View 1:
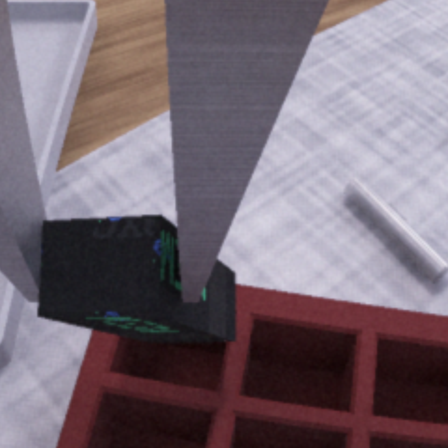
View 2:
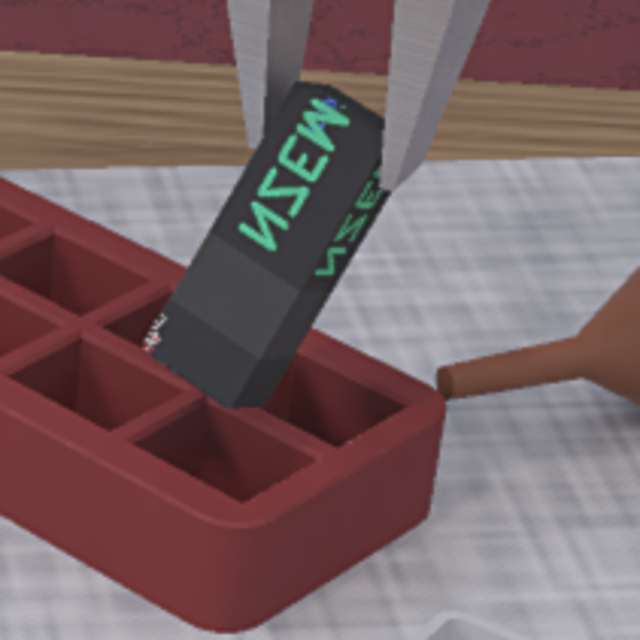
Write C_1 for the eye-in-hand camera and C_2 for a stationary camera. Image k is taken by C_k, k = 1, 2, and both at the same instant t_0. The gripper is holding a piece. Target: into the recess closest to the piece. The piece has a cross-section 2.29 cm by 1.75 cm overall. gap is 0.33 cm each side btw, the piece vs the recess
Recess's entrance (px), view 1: (171, 341)
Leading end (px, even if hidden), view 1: (193, 308)
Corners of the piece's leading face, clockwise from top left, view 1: (154, 279), (233, 276), (233, 338), (153, 339)
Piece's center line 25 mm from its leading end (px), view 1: (163, 295)
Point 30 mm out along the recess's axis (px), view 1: (165, 280)
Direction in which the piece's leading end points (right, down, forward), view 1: [0.15, 0.23, 0.96]
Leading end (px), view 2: (201, 379)
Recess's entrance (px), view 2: (224, 447)
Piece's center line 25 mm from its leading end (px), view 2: (263, 275)
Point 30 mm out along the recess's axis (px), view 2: (239, 322)
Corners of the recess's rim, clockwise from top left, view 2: (131, 440), (207, 397), (318, 455), (243, 499)
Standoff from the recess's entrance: 14.9 mm
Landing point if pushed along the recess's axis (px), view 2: (195, 440)
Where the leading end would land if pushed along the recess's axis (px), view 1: (194, 336)
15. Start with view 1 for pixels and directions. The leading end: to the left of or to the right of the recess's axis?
Right
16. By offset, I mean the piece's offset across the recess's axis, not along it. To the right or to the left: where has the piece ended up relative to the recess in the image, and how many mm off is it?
To the right, 6.3 mm
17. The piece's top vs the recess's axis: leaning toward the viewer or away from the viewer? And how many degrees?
24° toward
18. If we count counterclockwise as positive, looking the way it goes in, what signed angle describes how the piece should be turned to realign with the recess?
-8°
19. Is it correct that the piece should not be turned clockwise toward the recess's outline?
No
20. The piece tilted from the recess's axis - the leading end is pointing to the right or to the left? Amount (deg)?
16° right
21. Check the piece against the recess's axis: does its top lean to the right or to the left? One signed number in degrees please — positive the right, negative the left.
-16
